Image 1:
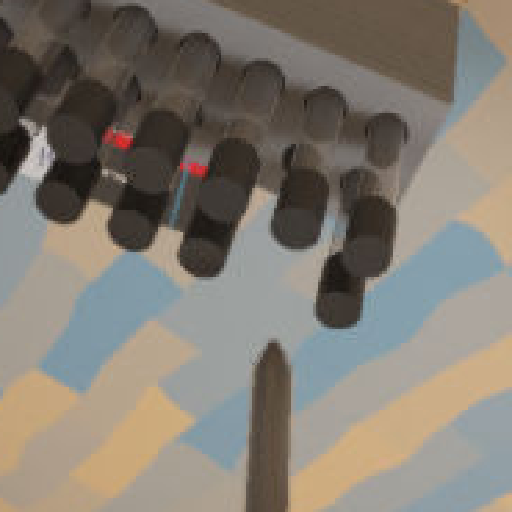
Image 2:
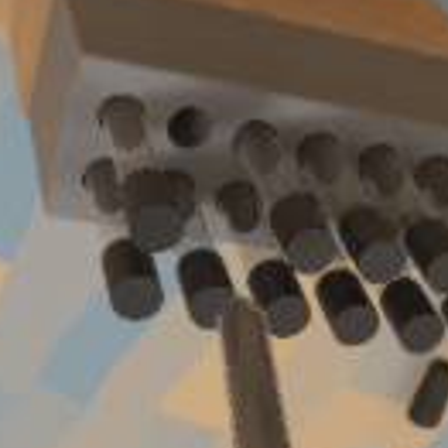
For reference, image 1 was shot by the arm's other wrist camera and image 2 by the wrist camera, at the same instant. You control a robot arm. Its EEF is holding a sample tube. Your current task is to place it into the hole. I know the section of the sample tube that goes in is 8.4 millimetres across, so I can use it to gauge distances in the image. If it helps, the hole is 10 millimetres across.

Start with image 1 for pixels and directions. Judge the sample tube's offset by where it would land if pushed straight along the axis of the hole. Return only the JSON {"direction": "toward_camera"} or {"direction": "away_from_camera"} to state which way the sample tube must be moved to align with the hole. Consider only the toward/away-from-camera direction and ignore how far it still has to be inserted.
{"direction": "away_from_camera"}
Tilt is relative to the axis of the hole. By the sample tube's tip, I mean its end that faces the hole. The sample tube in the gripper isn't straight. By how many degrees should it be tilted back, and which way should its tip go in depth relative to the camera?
4°, tip away from the camera
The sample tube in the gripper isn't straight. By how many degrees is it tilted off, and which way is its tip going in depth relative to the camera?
4°, tip toward the camera
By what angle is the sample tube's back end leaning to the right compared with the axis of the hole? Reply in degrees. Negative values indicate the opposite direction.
8
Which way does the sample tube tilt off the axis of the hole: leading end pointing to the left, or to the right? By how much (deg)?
left, 8°
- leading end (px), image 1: [273, 341]
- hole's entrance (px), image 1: [302, 162]
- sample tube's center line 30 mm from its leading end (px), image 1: [268, 466]
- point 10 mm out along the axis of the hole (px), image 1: [296, 185]
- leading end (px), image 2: [238, 299]
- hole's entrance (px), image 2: [189, 128]
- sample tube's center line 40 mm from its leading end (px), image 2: [261, 436]
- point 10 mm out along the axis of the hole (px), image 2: [198, 149]
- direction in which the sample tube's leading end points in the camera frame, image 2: [-0.13, -0.52, 0.84]
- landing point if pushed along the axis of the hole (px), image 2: [173, 132]
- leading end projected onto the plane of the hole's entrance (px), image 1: [316, 161]
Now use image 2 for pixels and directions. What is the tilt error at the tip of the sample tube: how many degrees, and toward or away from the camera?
7° away from the camera
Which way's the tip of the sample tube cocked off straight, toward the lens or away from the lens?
Away
